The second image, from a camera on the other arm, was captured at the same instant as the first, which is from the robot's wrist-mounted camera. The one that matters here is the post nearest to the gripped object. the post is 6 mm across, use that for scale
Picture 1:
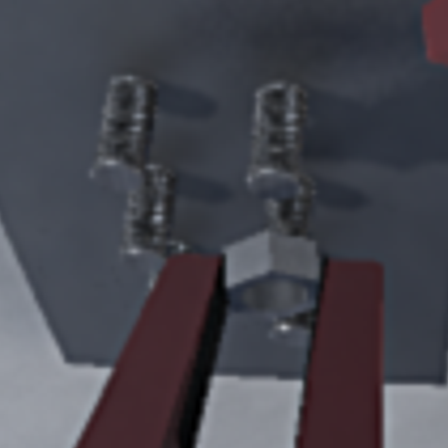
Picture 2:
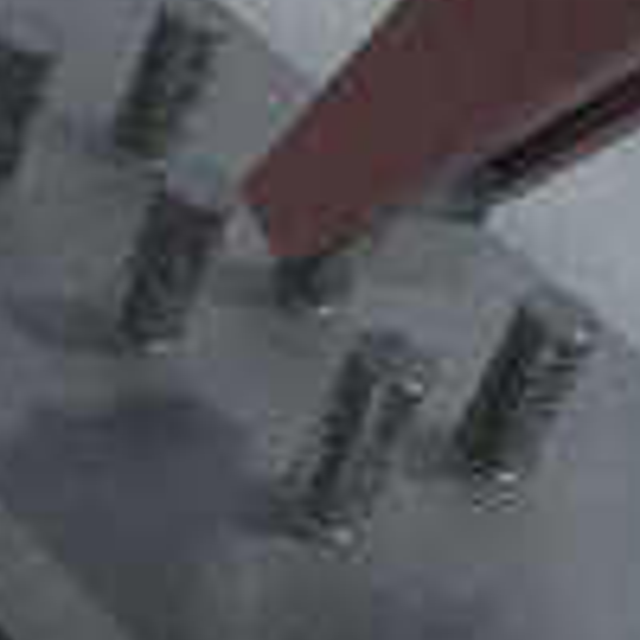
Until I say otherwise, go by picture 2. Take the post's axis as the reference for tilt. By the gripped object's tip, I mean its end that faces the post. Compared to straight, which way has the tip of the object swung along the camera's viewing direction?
Away from the camera
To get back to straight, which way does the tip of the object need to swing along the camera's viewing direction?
Toward the camera
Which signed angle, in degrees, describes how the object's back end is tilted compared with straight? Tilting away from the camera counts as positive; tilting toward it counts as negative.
-7°
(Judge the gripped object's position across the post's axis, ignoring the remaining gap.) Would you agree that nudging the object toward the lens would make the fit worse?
No
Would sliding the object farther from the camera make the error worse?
Yes
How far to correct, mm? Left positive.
-3.4 mm
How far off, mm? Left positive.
3.4 mm
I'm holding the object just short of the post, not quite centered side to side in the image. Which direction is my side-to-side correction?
Rightward.
